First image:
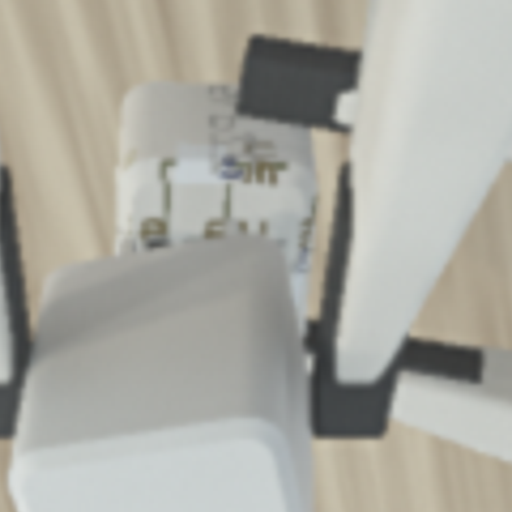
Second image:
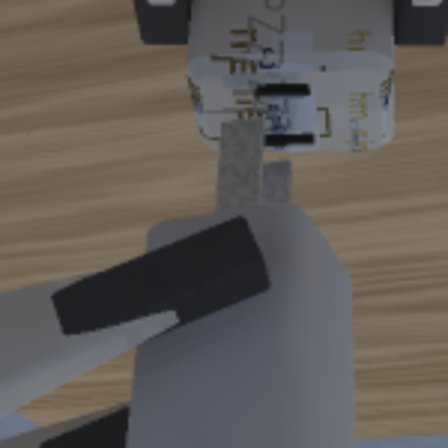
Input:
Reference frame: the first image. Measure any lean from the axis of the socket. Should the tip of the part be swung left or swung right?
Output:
It should be swung left.

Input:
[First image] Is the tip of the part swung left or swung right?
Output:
It's swung right.

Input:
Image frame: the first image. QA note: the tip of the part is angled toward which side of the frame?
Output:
Right

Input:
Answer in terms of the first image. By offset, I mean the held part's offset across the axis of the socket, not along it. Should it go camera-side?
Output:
No.

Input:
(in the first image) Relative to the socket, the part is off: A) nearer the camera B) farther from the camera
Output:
A

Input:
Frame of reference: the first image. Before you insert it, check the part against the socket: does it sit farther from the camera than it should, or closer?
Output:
Closer

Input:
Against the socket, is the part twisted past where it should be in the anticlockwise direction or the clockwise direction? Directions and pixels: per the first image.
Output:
anticlockwise

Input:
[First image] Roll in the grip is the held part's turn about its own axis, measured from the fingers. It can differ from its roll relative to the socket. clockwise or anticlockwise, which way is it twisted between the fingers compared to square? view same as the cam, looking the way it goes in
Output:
anticlockwise

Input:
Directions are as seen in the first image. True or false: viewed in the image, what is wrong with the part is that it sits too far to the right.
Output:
False

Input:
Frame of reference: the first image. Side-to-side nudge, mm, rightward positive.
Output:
3.0 mm
